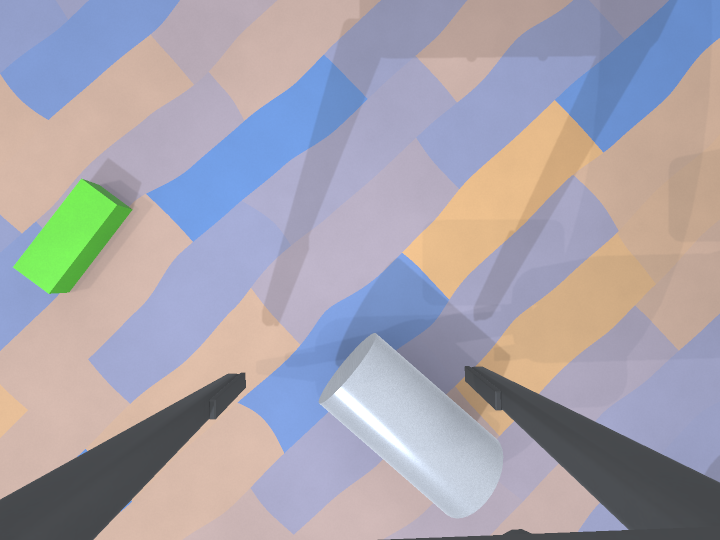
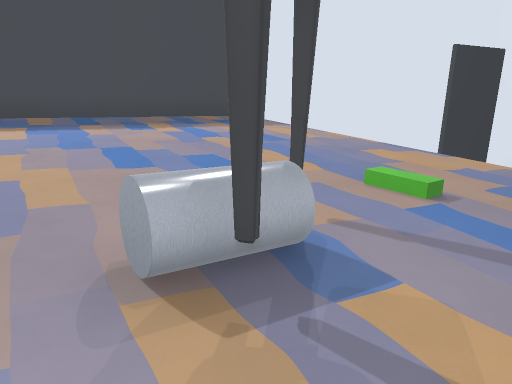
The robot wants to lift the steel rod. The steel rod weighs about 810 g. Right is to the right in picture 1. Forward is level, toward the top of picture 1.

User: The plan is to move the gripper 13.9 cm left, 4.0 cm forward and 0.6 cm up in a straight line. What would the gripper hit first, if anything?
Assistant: The steel rod
